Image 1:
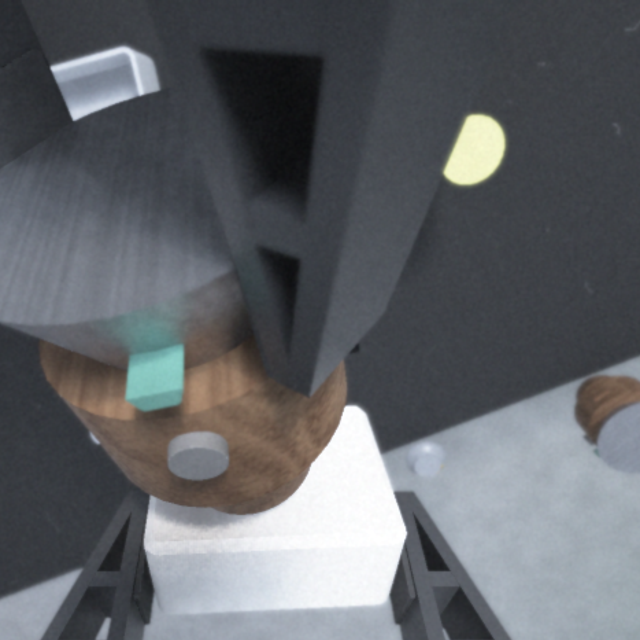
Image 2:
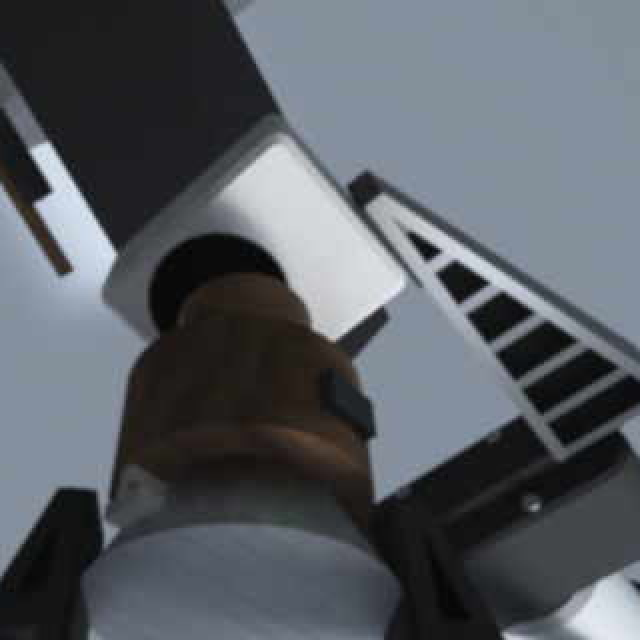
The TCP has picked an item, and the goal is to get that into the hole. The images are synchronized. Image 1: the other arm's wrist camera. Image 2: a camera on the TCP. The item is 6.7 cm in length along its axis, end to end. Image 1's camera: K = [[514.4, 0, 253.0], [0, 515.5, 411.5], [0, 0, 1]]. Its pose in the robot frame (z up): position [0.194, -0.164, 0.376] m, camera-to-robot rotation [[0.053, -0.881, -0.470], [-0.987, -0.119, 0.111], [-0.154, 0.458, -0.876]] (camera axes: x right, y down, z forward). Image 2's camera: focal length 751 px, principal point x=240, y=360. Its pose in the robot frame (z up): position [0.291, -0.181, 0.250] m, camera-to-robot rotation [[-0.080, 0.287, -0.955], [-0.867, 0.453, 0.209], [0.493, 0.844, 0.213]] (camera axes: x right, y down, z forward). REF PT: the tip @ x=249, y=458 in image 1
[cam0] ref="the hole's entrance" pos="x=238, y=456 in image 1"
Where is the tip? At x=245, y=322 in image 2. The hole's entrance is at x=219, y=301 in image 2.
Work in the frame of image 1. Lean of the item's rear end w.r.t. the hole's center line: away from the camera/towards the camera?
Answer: towards
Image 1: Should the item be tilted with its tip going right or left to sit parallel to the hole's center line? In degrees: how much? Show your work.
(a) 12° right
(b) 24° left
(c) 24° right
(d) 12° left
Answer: Tip at x=249, y=458
50 mm back along its center line: x=177, y=286
If it were straight, that would be at x=246, y=240
The difference has a component of 67.6 px left
At about 6.3 px/mm, that's 67.6 / 6.3 = 10.7 mm
Its rear end leans asin(10.7 / 50) = 12° that way, so its tip points right
Answer: d
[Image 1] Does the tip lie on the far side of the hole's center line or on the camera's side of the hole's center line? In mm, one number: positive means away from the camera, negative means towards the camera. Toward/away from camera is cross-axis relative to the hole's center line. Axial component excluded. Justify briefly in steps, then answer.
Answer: Image 1: tip at x=249, y=458, hole at x=238, y=456
Image 2: tip at x=245, y=322, hole at x=219, y=301
Let g be the gap along the axis, d the offset away from image 1's camera, and s the offset to the right in image 1
s ≈ 2.6 mm
In image 1 it looks -0.4 mm out along the axis: 0.72 g + 0.69 d - 0.01 s = -0.4
In image 2 it looks 4.1 mm out along the axis: 0.39 g - 0.64 d - 0.66 s = 4.1
Solving: g = 5.2 mm, d = -5.9 mm
Answer: -5.9
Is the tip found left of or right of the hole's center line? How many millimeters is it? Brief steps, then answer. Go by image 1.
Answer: Tip at x=249, y=458, hole at x=238, y=456
Gap along the axis ≈ 5.2 mm
Pushed straight in, it lands at x=250, y=474
Its miss has a component of 11.0 px right
Scale that way ≈ 4.2 px/mm
Offset = 11.0 / 4.2 = 2.6 mm
Answer: 2.6 mm right
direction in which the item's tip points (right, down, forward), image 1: [0.21, 0.59, 0.78]
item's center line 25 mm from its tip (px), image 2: x=243, y=408
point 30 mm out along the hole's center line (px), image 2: x=214, y=363
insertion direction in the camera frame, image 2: [0.01, -0.46, 0.89]
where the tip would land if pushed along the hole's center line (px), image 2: x=245, y=312
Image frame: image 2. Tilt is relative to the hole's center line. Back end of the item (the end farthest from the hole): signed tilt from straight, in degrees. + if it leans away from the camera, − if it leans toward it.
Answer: 18°
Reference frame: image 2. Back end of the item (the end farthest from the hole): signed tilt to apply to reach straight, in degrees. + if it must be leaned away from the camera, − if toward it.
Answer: -18°
